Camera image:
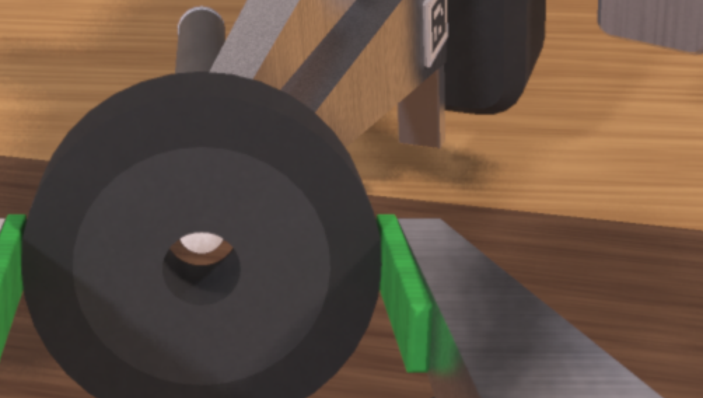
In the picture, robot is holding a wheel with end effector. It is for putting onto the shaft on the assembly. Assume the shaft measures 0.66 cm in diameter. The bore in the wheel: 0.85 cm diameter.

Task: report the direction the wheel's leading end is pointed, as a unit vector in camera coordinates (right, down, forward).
[0.00, -0.26, 0.96]

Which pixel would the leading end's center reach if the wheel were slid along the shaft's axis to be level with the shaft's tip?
[201, 140]

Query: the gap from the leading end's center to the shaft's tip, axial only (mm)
33.6 mm

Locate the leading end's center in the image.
[201, 231]

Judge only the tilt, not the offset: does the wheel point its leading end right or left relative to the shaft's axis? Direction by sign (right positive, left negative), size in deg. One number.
0

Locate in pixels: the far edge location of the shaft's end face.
[201, 252]

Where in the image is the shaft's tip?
[201, 232]

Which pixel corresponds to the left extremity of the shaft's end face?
[179, 232]

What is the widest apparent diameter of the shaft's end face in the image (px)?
45 px

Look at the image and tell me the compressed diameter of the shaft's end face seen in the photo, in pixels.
42 px

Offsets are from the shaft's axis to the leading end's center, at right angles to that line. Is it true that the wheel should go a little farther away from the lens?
Yes

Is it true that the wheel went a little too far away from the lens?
No

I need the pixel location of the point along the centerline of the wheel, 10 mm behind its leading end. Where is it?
[201, 267]

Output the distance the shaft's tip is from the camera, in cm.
17.8 cm
